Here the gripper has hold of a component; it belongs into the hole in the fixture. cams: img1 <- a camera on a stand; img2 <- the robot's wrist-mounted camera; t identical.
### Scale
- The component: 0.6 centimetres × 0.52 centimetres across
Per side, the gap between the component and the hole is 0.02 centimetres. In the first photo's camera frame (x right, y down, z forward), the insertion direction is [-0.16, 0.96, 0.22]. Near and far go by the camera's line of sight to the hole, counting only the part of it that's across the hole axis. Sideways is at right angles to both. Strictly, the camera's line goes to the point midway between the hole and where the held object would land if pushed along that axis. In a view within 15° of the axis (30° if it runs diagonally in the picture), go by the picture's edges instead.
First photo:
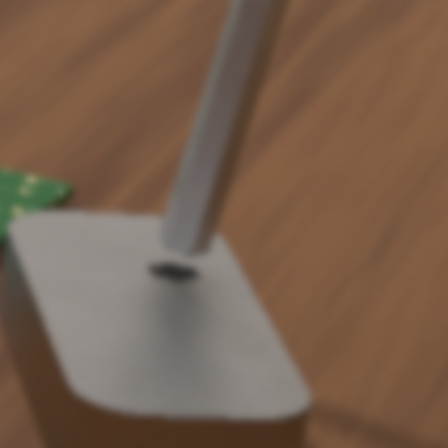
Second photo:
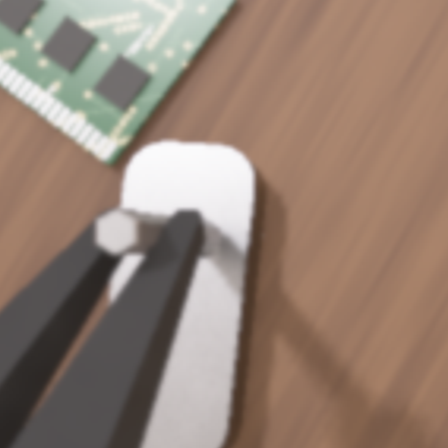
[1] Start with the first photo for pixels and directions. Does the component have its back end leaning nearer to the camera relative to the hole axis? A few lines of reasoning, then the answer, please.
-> If it were straight, the component would be seen about 71° from end-on
It's seen about 66° from end-on
Its back end leans 71 - 66 = 5° nearer to the camera, so its leading end points further from the camera
Final answer: Yes
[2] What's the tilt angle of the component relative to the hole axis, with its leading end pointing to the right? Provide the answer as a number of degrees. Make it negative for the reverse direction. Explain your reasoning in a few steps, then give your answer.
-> Leading end at [183, 246]
20 mm back along its center line: [235, 82]
If it were straight, that would be at [207, 72]
The difference has a component of 28.5 px to the right
At about 9.32 px/mm, that's 28.5 / 9.32 = 3.1 mm
Its back end leans asin(3.1 / 20) = 9° that way, so its leading end points to the left
Final answer: -9
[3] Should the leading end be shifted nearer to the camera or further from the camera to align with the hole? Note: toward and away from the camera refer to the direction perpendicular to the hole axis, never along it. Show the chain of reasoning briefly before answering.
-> The first photo: leading end at [183, 246], hole at [173, 271]
The second photo: leading end at [206, 234], hole at [205, 242]
Let g be the gap along the axis, d the offset away from the first photo's camera, and s the offset to the right in the first photo
s ≈ 0.6 mm
In the first photo it looks 2.9 mm out along the axis: 0.94 g + 0.34 d = 2.9
In the second photo it looks -1.3 mm across the axis (down is positive): -1.0 d - 0.06 s = -1.3
Solving: g = 2.6 mm, d = 1.3 mm
Final answer: Nearer
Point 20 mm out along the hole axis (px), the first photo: [198, 97]
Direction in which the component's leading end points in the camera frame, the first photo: [-0.31, 0.91, 0.27]
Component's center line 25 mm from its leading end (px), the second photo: [179, 234]
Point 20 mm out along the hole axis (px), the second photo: [169, 227]
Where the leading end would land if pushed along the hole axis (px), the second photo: [210, 236]
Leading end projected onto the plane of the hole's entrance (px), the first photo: [179, 268]
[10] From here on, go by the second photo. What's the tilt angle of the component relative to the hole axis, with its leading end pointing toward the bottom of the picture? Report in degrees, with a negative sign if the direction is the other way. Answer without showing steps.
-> -4
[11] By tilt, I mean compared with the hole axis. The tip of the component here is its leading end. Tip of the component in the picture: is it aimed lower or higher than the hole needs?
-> higher
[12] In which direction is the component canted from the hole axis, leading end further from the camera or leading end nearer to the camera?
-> Further
